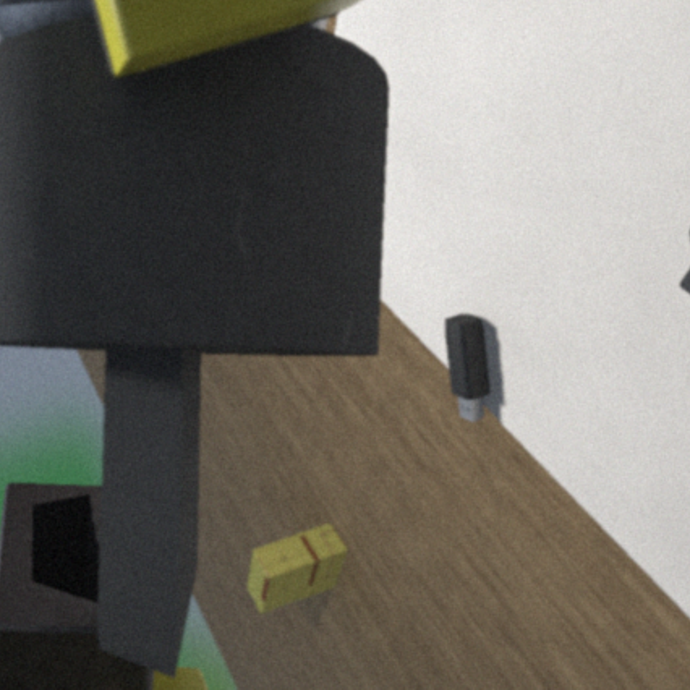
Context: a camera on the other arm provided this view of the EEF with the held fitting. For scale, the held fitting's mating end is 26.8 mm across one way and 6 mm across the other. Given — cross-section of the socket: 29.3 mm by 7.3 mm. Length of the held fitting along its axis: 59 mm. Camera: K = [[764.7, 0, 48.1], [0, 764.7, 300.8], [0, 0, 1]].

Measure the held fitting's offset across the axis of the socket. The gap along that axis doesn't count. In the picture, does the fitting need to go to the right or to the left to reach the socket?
It needs to go to the left.
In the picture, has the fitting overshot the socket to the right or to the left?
It has overshot to the right.
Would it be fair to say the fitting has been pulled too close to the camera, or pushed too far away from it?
pulled
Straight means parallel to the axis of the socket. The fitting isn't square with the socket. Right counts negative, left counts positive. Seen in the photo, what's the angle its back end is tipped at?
2°
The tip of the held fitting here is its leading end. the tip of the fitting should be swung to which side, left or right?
left
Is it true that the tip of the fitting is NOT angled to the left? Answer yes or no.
yes
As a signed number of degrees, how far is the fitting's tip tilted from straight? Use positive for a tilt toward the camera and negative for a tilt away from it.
+10°
